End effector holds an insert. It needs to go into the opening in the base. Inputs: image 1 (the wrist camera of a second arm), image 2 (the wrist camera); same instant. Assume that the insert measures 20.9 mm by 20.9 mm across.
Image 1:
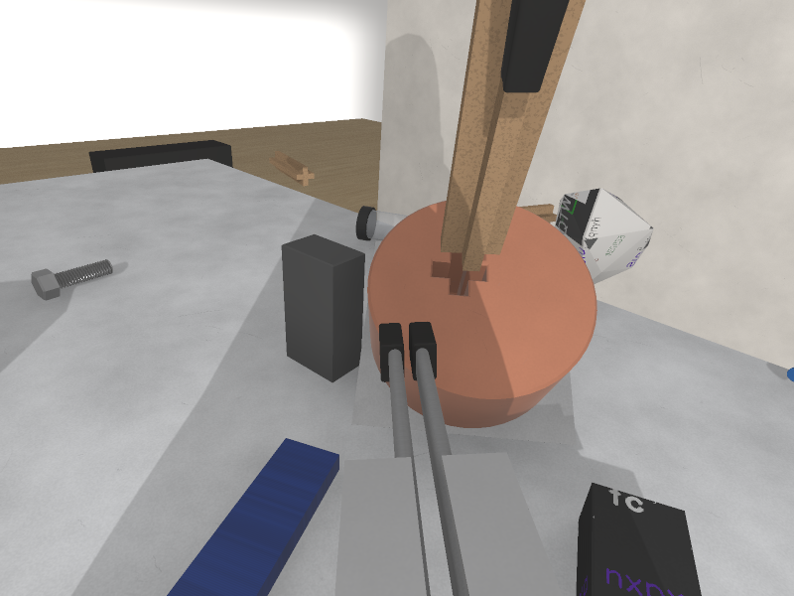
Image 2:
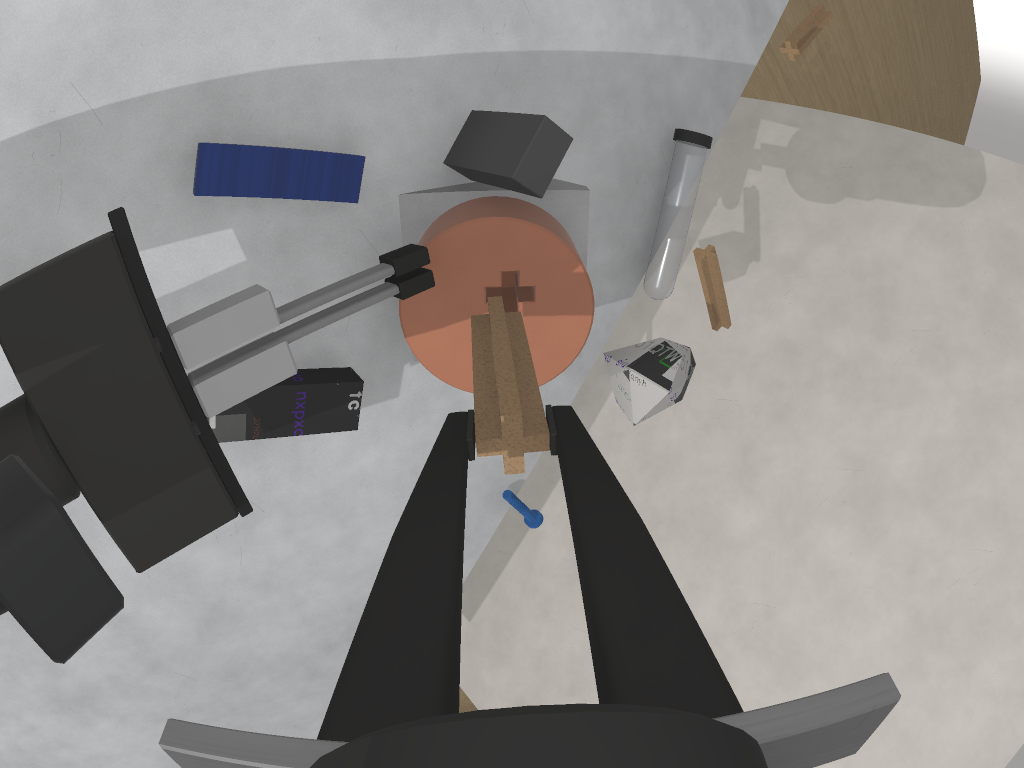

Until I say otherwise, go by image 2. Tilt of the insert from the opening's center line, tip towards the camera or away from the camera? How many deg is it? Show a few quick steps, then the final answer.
If it were straight, the insert would be seen about 25° from end-on
It's seen about 24° from end-on
Its tail end leans 25 - 24 = 1° towards the camera, so its tip points away from the camera
Answer: away, 1 deg
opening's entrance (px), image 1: (459, 270)
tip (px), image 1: (469, 246)
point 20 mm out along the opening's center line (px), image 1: (467, 242)
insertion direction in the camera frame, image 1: [-0.02, 0.47, 0.88]
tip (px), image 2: (496, 319)
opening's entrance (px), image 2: (510, 295)
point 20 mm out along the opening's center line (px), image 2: (511, 312)
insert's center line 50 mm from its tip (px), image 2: (504, 379)
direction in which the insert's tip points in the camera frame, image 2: [-0.08, -0.50, 0.86]
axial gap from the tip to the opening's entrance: 26.9 mm
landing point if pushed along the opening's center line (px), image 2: (495, 295)
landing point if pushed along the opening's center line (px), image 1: (459, 284)
